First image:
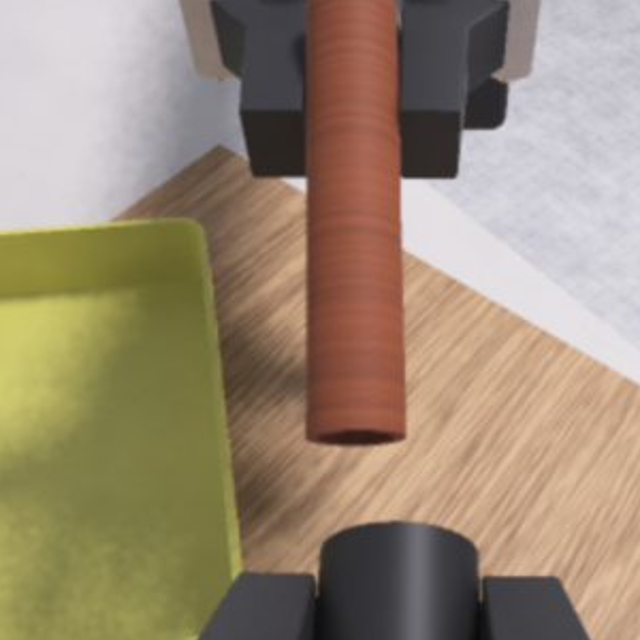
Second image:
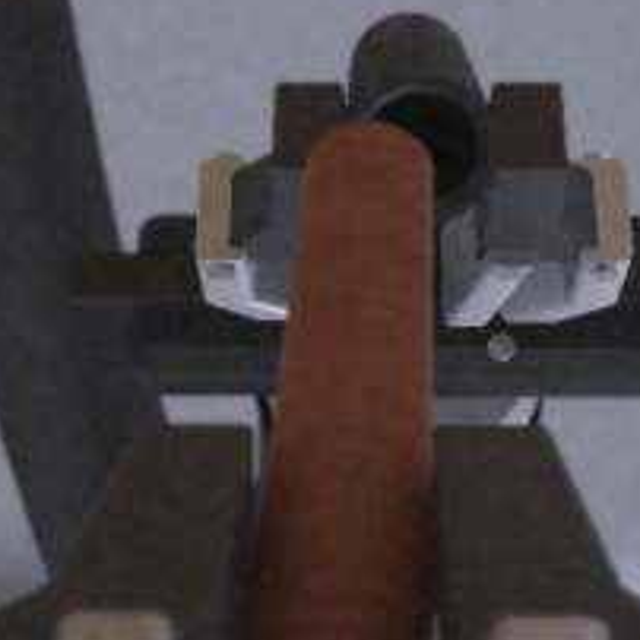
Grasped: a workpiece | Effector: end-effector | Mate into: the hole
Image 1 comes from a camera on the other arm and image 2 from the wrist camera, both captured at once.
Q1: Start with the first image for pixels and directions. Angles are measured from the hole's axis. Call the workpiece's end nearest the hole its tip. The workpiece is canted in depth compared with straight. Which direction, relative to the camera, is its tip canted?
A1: Away from the camera
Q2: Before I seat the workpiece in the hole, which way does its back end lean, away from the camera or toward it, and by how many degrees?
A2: Toward the camera, by 21 degrees.
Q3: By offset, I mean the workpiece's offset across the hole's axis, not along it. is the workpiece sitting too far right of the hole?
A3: no
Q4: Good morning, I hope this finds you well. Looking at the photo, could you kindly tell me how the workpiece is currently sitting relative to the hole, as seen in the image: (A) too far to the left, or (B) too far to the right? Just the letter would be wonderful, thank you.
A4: A
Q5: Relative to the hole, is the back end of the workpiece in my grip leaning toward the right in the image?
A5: No
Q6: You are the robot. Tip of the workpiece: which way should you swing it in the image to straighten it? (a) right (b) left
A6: b
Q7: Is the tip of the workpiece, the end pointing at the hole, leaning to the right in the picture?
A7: Yes
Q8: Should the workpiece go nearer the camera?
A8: Yes
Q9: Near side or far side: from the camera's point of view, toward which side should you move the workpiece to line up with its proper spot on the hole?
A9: Near side
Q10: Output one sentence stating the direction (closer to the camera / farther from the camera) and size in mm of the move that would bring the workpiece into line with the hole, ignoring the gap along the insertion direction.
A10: Move it 3.0 mm closer to the camera.
